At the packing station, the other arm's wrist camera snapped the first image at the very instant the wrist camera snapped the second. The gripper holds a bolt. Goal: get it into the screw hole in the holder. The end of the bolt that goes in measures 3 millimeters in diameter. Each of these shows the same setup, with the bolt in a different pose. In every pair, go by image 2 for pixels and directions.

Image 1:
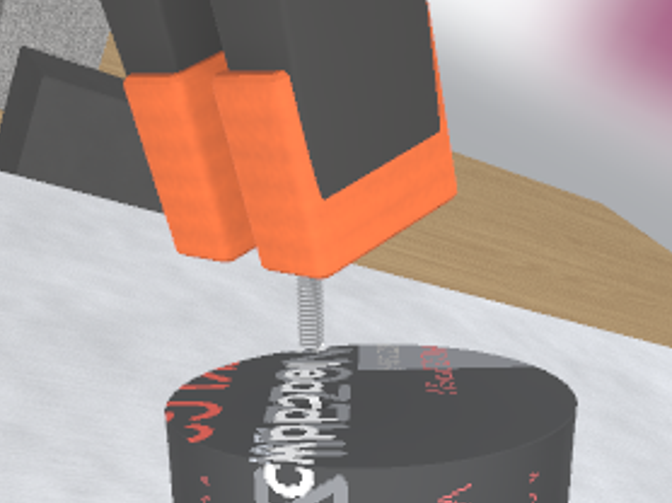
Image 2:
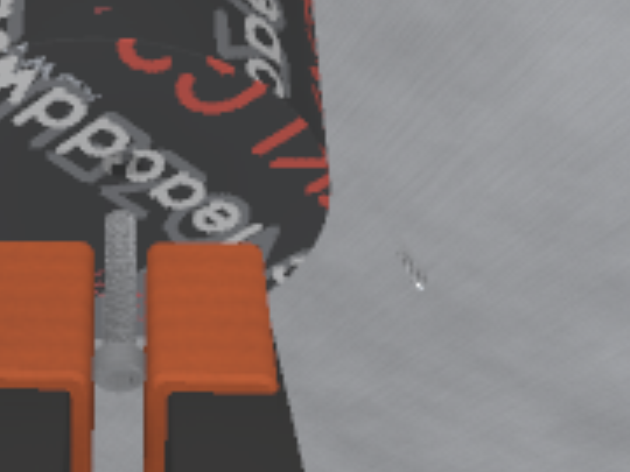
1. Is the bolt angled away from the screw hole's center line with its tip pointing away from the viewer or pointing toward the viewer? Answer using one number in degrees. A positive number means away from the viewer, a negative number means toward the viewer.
0

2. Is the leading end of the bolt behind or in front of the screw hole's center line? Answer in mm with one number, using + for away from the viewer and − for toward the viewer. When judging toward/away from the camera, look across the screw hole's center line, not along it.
0.0

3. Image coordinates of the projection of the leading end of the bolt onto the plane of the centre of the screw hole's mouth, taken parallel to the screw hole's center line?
(121, 167)

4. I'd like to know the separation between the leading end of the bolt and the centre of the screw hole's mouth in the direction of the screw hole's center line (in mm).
6.7 mm

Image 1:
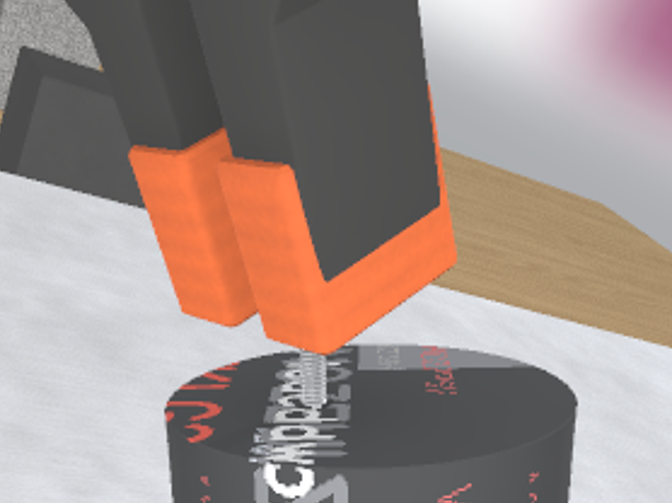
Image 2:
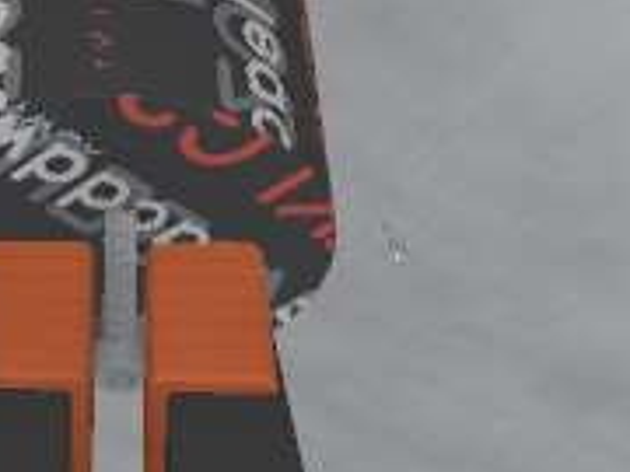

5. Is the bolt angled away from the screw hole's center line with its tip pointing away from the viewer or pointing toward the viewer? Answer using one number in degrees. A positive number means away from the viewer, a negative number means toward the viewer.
2

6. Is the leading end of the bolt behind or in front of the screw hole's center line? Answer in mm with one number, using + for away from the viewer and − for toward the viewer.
0.0

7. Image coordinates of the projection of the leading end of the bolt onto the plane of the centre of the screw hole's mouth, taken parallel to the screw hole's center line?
(120, 218)

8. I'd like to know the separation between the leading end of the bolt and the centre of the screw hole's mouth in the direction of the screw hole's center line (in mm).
0.2 mm
